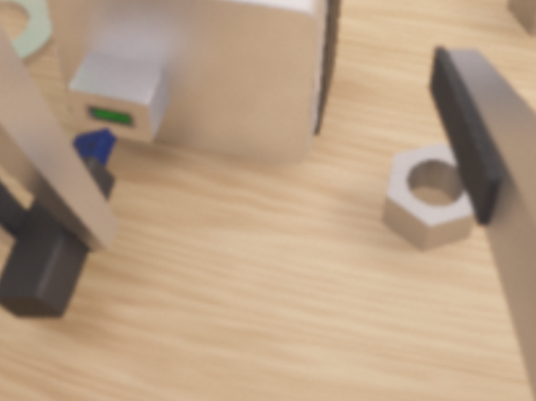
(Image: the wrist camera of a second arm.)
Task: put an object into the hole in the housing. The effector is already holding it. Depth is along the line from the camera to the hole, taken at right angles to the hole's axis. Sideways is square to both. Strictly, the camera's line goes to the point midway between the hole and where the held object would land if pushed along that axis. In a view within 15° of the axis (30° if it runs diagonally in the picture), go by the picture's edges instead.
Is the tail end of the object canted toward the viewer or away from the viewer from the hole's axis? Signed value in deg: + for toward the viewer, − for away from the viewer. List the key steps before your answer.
If it were straight, the object would be seen about 55° from end-on
It's seen about 56° from end-on
Its tail end leans 56 - 55 = 1° away from the viewer, so its tip points toward the viewer
Final answer: -1
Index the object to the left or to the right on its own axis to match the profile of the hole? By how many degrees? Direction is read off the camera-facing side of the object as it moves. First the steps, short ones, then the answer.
Across its tip, its midline runs from (91, 130) to (101, 141)
Matched to the hole, that would run from (95, 130) to (97, 141)
So it's rolled about 31° to the left
Final answer: right, 31°
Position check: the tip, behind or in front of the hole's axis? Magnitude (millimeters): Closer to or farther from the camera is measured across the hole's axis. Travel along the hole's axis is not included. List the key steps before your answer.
Tip at (96, 135), hole at (109, 116)
Gap along the axis ≈ 9.2 mm
Pushed straight in, it lands at (108, 111)
Its miss has a component of 3.9 px toward the viewer
Scale that way ≈ 2.2 px/mm
Offset = 3.9 / 2.2 = 1.8 mm
Final answer: in front, 1.8 mm
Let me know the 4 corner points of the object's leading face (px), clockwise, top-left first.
(75, 134), (107, 126), (118, 137), (85, 144)
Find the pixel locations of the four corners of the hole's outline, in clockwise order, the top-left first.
(87, 105), (130, 114), (132, 126), (90, 117)
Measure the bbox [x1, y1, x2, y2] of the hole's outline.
[87, 105, 132, 126]
